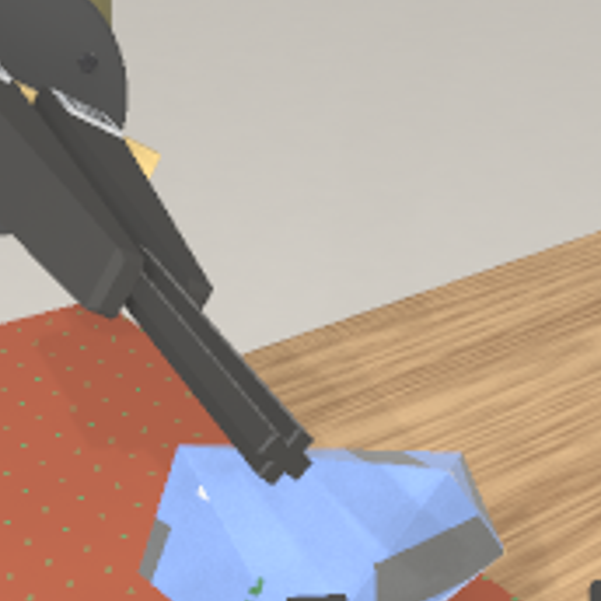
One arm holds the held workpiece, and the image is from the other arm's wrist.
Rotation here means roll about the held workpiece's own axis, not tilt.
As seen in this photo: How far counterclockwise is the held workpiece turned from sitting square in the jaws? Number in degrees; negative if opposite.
-13.7

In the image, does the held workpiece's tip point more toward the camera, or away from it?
Toward

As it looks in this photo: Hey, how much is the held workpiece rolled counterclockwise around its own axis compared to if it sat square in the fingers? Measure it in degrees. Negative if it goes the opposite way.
-13.7
